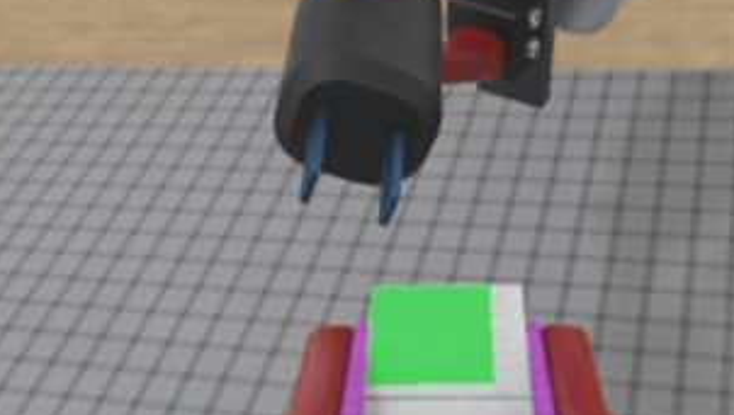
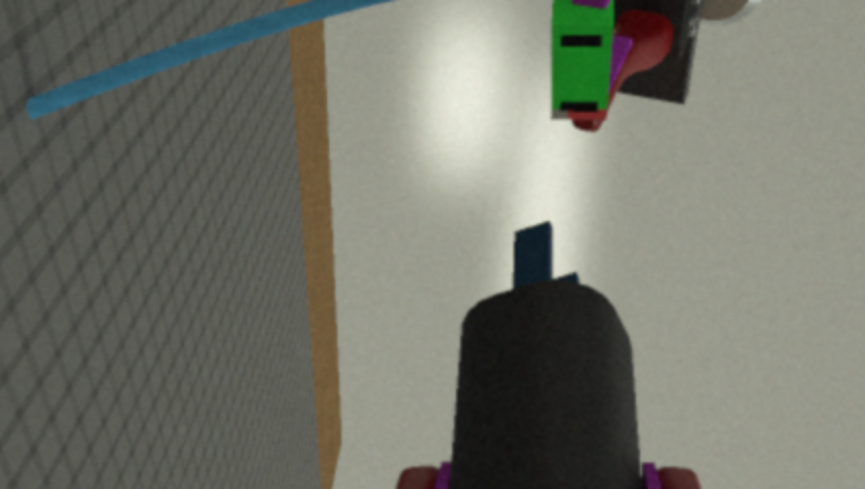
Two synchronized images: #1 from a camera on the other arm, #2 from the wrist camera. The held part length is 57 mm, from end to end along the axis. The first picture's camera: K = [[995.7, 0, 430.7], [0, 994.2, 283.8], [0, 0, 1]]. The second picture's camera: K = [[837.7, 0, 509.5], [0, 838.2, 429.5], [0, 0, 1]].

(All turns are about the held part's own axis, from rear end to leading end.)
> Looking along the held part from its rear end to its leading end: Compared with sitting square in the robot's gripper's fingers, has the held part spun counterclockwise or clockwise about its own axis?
Counterclockwise

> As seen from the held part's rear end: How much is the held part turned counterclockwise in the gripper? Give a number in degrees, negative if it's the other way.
+22

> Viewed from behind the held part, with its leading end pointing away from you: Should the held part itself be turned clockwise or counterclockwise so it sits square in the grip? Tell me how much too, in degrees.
Clockwise, 22°

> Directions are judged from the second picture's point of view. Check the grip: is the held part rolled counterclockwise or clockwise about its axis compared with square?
Counterclockwise
